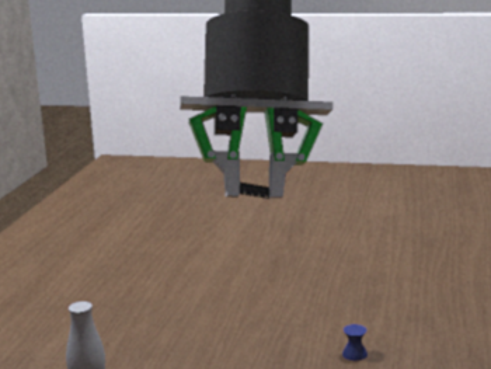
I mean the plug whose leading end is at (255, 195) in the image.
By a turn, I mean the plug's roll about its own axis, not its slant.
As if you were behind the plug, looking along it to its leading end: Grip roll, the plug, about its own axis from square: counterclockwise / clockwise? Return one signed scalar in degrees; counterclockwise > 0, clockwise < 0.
8
